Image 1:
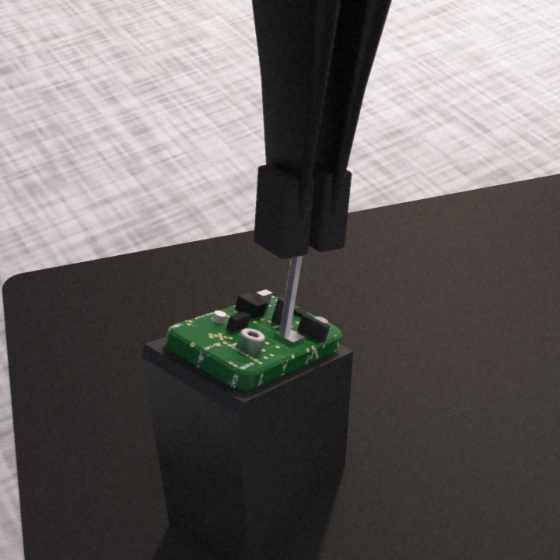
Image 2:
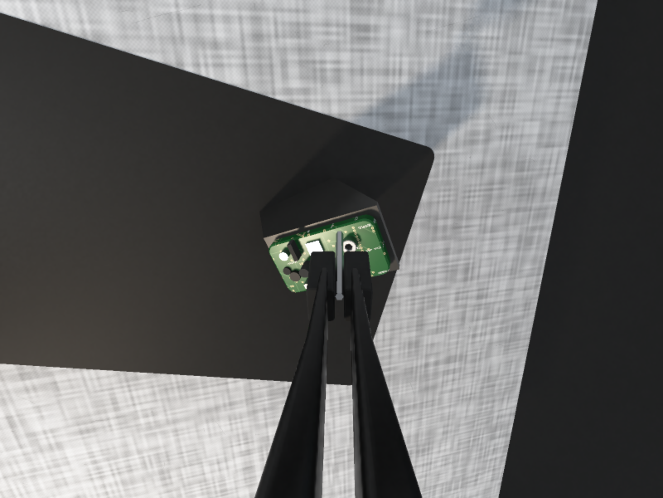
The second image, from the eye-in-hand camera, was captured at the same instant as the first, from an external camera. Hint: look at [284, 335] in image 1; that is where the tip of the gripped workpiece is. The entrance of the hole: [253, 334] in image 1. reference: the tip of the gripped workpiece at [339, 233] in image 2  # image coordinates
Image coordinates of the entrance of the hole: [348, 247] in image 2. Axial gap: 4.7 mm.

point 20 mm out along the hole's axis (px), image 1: [270, 276]
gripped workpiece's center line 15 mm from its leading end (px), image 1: [290, 293]
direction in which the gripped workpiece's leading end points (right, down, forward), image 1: [-0.13, 0.87, 0.48]
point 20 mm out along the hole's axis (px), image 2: [341, 268]
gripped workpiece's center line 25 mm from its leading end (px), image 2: [339, 259]
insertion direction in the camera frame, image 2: [0.21, -0.49, 0.85]
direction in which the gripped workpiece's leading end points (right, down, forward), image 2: [0.02, -0.46, 0.89]
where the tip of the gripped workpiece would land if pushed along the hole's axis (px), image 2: [341, 229]
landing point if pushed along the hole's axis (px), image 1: [279, 348]
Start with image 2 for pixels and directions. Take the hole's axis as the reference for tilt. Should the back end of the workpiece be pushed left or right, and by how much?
Left, 10°
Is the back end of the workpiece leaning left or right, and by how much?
Right, 10°
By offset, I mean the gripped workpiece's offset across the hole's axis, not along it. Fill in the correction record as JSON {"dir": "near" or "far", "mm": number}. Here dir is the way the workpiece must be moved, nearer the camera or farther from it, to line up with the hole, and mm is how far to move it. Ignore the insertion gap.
{"dir": "far", "mm": 8}
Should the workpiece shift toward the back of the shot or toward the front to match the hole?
Toward the back
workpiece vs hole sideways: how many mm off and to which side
7 mm, left
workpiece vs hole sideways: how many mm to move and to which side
7 mm, right
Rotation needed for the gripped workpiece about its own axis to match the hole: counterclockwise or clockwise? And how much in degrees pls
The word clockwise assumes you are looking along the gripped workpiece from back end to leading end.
Hard to tell from this view: somewhere between 6° counterclockwise and 46° counterclockwise. A closer look or another angle would help.
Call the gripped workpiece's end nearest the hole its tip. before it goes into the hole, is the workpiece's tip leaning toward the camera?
no
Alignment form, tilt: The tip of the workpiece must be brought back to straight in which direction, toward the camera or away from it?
The tip must be brought back 5° toward the camera.
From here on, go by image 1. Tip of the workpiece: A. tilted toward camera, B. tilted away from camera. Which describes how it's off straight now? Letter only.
B
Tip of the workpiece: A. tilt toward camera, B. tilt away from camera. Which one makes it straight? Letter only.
A
